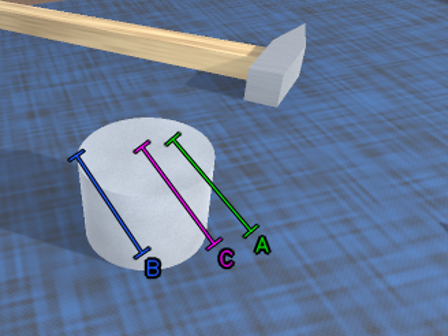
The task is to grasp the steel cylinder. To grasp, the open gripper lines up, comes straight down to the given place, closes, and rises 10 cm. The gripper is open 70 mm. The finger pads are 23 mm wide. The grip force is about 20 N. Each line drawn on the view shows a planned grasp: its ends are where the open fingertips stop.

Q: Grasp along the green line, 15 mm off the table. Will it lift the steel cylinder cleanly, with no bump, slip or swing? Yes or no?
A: No
